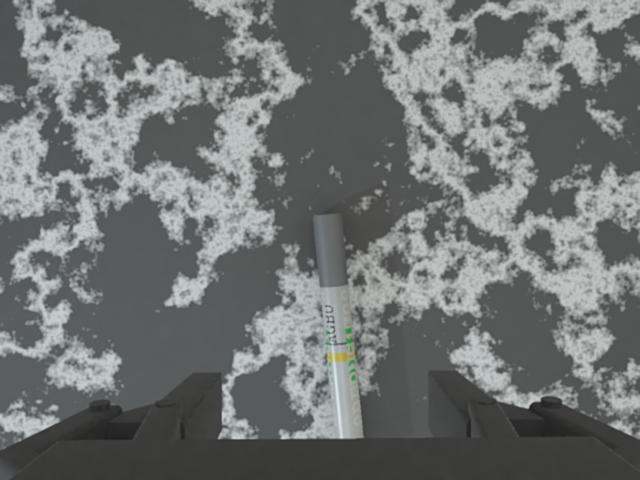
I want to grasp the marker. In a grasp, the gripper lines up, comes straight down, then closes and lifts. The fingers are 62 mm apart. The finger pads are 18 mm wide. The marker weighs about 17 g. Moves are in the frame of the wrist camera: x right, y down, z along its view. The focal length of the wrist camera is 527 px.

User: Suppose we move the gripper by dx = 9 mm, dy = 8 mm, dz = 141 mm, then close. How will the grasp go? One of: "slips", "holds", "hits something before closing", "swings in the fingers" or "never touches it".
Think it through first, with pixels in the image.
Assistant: Open fingertips: (283, 339) and (392, 338)
Their height above the table: 7 mm
Way in: clear.
The fingers overlap it by 9 mm from their tips.
Width at the pads: 16 mm
Once gripped, the pads press on it head-on.
Weight: about 17 g
Center of mass: (339, 337), 1 mm horizontally from the middle of where it's gripped
The pads can hold that.
Answer: holds
